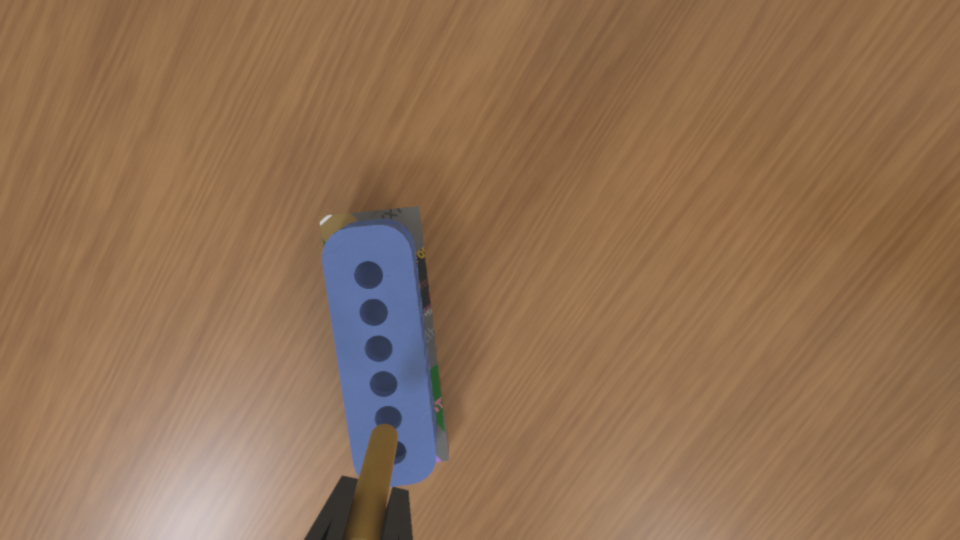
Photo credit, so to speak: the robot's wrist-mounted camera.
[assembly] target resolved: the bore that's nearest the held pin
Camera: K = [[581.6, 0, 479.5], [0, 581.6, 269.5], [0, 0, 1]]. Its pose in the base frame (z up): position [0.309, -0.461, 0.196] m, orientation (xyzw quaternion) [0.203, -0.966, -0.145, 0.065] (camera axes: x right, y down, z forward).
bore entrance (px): (388, 418)
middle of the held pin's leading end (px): (384, 436)
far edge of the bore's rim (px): (385, 430)
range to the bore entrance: 20.1 cm
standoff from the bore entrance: 12 mm
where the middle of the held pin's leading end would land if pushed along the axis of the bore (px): (388, 418)
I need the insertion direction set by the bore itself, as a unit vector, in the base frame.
[-0.06, 0.10, -0.99]
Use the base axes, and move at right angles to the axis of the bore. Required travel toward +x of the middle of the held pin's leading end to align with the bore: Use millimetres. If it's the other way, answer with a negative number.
0
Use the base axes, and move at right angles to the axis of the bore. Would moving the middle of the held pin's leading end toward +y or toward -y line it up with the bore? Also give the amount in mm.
0 mm
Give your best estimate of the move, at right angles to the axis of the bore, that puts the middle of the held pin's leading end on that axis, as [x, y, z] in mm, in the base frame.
[0.0, -0.1, 0.0]
